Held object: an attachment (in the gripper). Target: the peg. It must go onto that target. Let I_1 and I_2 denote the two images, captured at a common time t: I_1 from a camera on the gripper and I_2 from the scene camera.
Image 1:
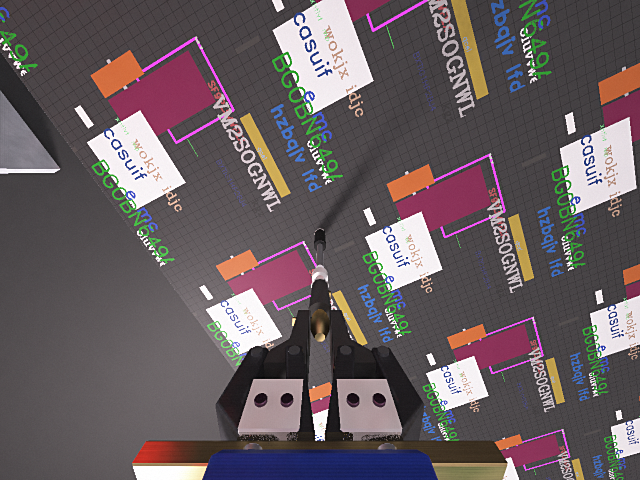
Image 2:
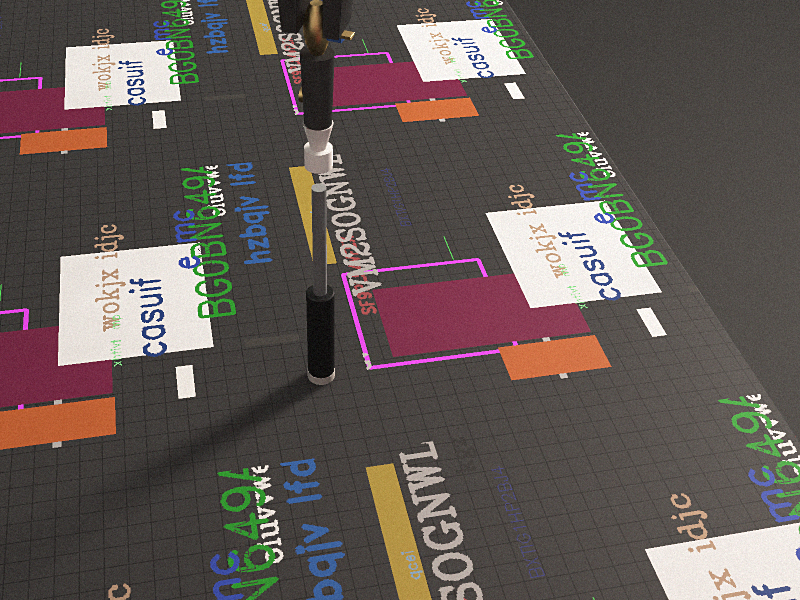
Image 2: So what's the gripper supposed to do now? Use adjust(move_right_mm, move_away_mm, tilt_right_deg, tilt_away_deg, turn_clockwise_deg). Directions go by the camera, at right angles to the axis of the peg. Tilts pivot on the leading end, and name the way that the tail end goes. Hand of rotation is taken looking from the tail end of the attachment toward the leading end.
adjust(0.0, 0.0, 0, 0, 0)
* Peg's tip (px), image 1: (319, 268)
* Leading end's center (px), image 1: (319, 273)
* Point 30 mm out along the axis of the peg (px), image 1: (319, 284)
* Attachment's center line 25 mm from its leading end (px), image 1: (319, 288)
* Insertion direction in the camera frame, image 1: [0.00, -0.28, 0.96]
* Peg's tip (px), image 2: (318, 187)
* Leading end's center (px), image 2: (318, 166)
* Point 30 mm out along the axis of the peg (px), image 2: (318, 130)
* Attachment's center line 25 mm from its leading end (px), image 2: (317, 117)
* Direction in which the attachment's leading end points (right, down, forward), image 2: [-0.04, 0.75, 0.66]
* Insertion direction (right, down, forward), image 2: [-0.04, 0.75, 0.66]
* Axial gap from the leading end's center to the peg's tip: 11.5 mm
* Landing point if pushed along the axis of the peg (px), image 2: (318, 187)
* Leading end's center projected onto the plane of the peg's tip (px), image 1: (319, 268)
